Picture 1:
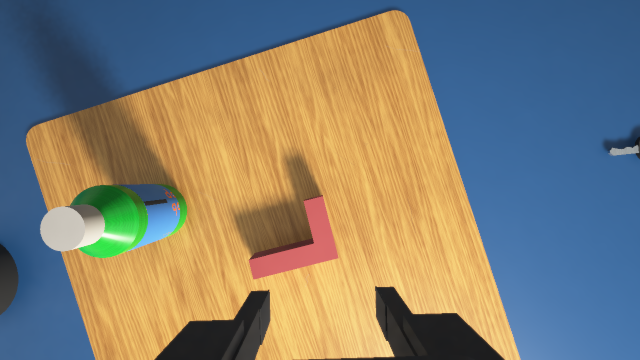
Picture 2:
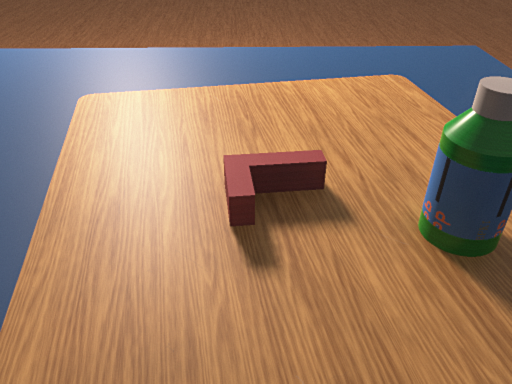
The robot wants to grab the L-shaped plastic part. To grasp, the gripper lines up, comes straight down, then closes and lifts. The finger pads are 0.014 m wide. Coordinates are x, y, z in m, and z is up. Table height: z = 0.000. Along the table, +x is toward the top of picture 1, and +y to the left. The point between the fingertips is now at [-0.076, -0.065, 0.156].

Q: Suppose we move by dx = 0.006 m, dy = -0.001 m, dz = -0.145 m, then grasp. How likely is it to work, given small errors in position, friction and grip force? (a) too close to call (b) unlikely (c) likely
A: a

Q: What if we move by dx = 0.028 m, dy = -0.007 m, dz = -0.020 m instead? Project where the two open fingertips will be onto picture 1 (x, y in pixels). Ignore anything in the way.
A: [288, 235] and [380, 232]

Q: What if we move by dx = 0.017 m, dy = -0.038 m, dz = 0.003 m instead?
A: [352, 271] and [459, 267]

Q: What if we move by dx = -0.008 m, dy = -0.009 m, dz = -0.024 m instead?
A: [294, 299] and [383, 296]
